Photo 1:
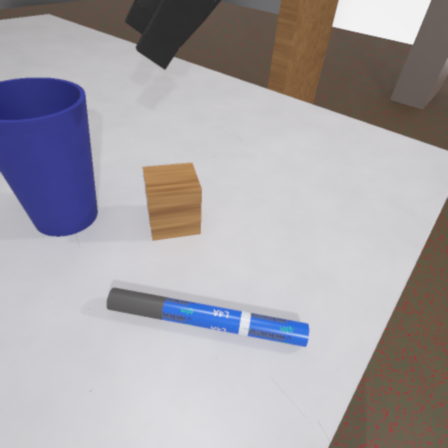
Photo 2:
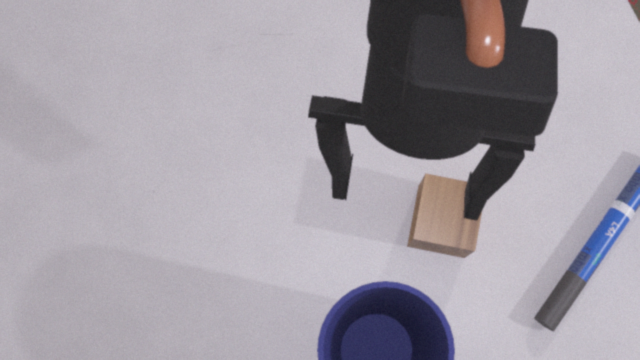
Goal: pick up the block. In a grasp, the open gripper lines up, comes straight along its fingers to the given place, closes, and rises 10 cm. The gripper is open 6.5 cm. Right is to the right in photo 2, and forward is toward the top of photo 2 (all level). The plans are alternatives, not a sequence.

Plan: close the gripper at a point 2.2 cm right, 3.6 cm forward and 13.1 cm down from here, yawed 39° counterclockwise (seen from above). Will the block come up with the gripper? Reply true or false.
false

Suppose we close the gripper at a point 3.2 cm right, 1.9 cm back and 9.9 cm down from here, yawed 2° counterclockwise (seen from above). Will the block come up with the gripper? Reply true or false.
true

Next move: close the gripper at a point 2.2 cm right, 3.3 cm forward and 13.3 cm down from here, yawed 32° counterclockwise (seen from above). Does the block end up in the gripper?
No.

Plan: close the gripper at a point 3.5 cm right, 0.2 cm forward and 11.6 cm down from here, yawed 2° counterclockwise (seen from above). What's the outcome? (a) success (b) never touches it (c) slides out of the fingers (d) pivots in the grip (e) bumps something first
a

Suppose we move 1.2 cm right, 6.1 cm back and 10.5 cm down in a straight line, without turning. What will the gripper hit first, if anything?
The cup

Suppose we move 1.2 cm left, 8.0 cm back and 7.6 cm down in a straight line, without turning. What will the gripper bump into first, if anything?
The cup

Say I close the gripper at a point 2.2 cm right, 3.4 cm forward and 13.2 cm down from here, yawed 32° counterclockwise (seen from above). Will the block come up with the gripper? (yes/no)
no

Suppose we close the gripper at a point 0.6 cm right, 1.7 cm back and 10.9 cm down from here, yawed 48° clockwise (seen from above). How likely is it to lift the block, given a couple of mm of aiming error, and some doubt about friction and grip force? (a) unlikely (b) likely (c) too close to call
a

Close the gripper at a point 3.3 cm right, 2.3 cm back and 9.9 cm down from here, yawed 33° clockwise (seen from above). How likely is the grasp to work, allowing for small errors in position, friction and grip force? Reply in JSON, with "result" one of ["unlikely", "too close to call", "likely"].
{"result": "unlikely"}

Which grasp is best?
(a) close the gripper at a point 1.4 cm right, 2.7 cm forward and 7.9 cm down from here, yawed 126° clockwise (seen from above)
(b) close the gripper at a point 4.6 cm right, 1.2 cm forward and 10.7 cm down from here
(b)
